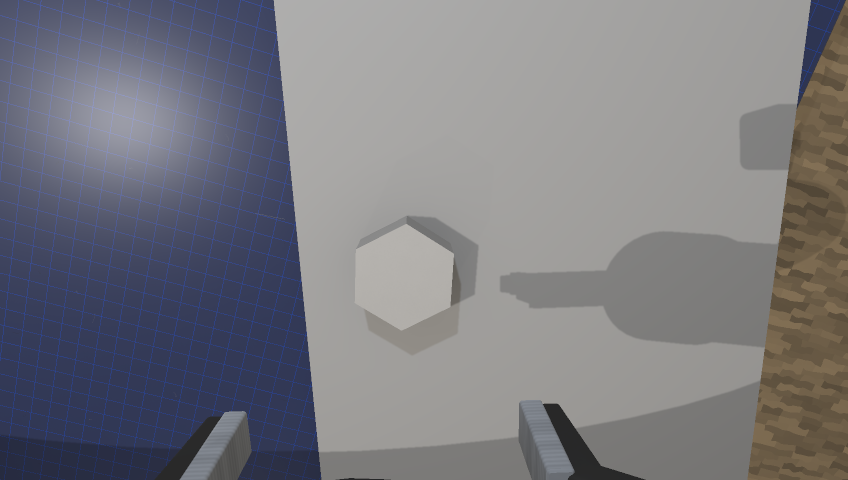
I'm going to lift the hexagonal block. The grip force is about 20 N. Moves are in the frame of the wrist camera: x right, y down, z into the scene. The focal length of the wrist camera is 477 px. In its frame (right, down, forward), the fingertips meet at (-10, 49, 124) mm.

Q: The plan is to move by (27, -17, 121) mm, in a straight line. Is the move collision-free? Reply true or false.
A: true

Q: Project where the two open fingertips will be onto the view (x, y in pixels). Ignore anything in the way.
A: (387, 303) and (524, 298)

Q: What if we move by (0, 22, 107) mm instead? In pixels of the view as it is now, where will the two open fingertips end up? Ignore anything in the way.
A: (330, 388) and (474, 382)

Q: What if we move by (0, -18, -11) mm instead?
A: (232, 375) and (527, 363)

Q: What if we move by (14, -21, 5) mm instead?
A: (307, 346) and (564, 337)
